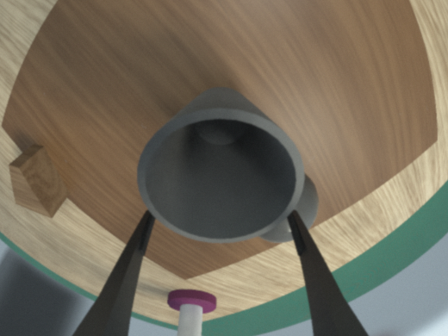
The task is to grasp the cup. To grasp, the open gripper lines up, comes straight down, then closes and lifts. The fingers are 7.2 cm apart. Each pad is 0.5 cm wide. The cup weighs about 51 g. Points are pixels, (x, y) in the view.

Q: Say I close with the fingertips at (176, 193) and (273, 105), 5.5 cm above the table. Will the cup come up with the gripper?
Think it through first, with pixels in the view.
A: Way in: clear.
The fingers overlap it by 2.8 cm from their tips.
Width at the pads: 6.6 cm
Once gripped, the pads press on it about 10° from head-on.
Weight: about 51 g
Center of mass: (220, 142), 0.1 cm horizontally from the middle of where it's gripped
The pads can hold that.
Answer: Yes.
